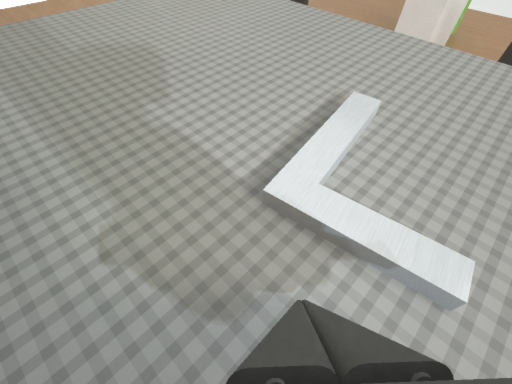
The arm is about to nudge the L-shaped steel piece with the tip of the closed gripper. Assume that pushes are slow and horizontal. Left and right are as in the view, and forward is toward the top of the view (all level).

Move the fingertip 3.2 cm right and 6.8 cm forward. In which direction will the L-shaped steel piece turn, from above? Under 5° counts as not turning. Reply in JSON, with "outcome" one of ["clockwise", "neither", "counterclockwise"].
{"outcome": "neither"}

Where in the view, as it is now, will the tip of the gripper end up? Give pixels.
[341, 186]

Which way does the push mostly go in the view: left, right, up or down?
up

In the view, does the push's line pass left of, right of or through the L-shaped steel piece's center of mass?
Through it
